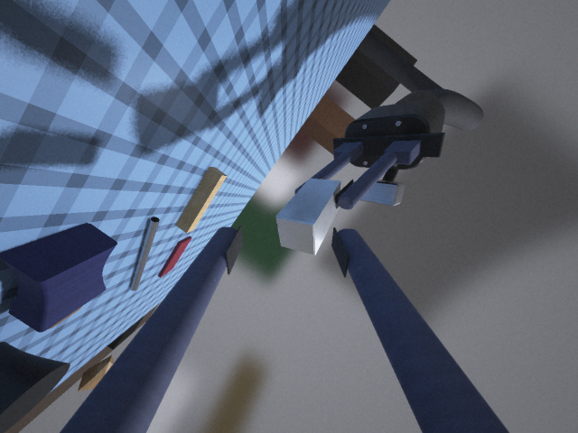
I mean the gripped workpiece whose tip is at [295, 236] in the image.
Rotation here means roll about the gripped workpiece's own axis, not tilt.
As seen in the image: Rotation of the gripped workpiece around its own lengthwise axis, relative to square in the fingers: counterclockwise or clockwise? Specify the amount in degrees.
6° clockwise

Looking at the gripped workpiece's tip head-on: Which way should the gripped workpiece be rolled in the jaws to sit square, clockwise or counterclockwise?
counterclockwise

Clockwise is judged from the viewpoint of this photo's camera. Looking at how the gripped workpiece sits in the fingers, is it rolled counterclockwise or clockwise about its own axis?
clockwise

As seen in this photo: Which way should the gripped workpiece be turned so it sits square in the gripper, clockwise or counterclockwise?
counterclockwise
